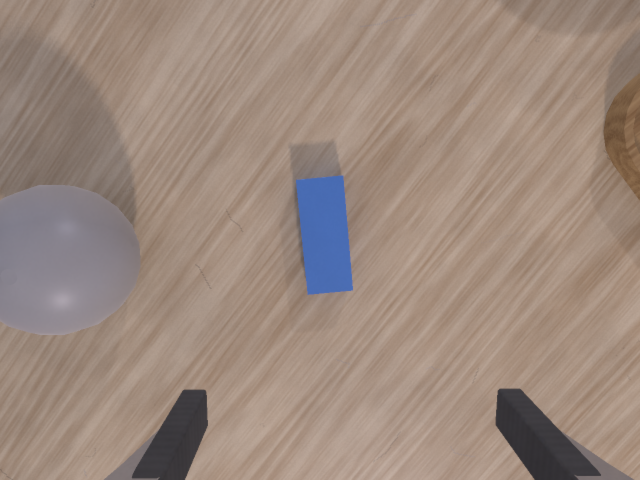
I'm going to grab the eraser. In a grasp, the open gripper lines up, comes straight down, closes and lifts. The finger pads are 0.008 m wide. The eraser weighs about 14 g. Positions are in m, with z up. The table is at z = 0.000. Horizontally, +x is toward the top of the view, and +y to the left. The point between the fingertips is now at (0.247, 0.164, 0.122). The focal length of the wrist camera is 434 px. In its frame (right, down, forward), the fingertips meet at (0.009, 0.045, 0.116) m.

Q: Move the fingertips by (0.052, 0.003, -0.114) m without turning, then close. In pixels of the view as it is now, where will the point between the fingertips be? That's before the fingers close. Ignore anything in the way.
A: (327, 192)

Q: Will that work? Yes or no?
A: Yes

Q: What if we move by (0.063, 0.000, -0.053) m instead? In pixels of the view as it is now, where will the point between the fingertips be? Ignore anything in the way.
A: (341, 170)

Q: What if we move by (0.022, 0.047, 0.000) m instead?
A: (171, 329)
